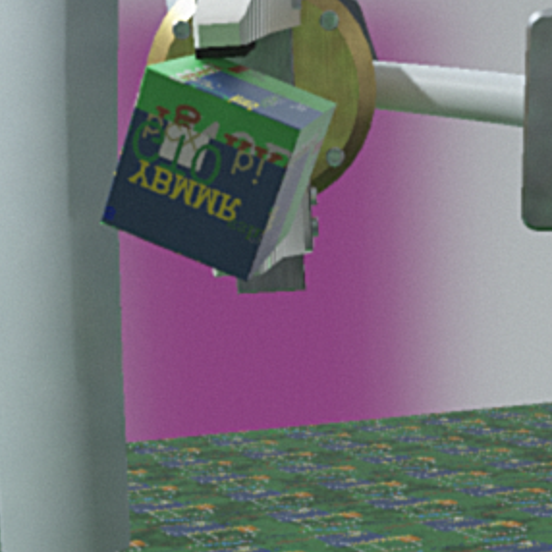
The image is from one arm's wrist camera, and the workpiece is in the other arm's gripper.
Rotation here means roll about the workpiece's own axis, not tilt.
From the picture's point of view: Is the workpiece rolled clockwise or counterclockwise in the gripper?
clockwise
